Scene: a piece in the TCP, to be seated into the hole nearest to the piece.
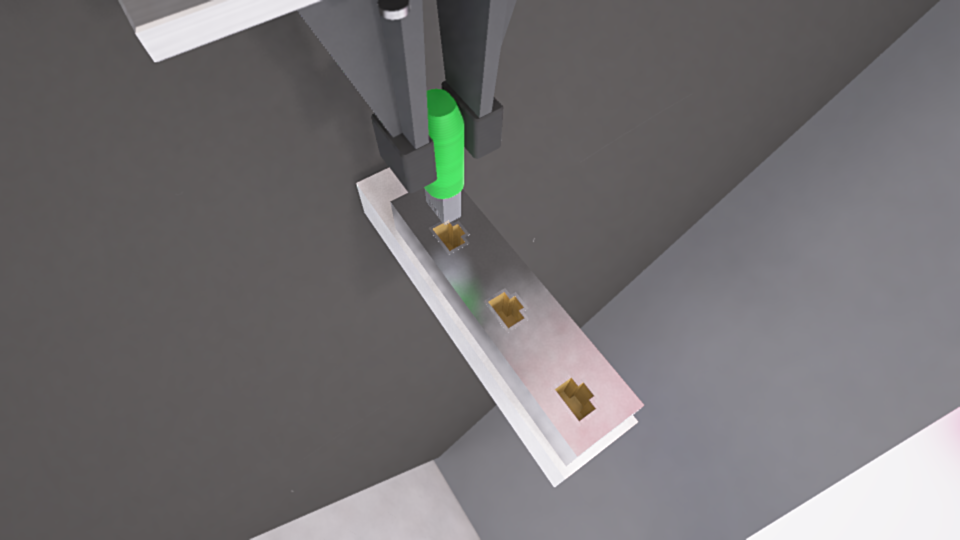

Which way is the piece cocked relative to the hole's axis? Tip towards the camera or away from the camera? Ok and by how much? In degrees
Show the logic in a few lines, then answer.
If it were straight, the piece would be seen about 37° from end-on
It's seen about 36° from end-on
Its rear end leans 37 - 36 = 1° towards the camera, so its tip points away from the camera
Final answer: away, 1°
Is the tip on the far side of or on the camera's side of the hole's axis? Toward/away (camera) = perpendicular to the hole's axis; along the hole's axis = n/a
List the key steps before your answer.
Tip at (443,209), hole at (448,235)
Gap along the axis ≈ 17.7 mm
Pushed straight in, it lands at (445,238)
Its miss has a component of 2.2 px towards the camera
Scale that way ≈ 2.24 px/mm
Offset = 2.2 / 2.24 = 1.0 mm
Final answer: camera's side
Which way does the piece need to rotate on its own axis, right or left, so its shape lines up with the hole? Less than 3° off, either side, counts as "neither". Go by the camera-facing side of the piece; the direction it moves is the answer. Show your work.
Across its tip, its midline runs from (432,215) to (454,203)
Matched to the hole, that would run from (432,215) to (454,203)
So it's rolled about 0°
Final answer: neither
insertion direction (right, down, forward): [-0.02, 0.52, 0.86]
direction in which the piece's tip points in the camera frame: [-0.02, 0.50, 0.86]
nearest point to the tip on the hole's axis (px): (447,207)
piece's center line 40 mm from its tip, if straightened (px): (438,121)
